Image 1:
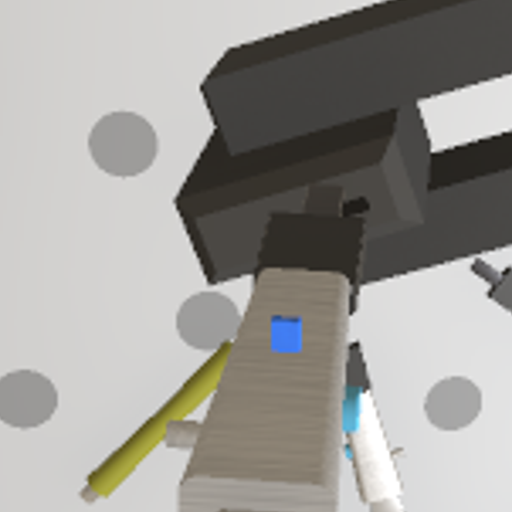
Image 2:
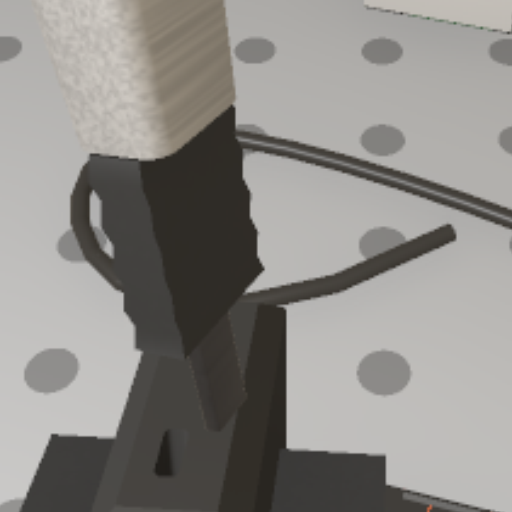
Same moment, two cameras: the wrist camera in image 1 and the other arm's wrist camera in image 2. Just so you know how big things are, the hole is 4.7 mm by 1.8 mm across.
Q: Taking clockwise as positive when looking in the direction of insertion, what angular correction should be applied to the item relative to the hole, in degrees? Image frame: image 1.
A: -21°
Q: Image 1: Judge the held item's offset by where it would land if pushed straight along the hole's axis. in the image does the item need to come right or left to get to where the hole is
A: right
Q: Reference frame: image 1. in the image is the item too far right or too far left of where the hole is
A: too far left
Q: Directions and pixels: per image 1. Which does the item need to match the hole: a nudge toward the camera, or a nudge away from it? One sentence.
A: It needs a nudge away from the camera.
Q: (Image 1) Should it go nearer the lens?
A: No
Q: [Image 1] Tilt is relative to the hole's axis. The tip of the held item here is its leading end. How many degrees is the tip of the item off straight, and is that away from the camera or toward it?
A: 9°, toward the camera
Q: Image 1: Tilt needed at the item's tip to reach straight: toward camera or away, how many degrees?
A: Away, 9°
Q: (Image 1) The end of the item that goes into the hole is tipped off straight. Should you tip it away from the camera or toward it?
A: away
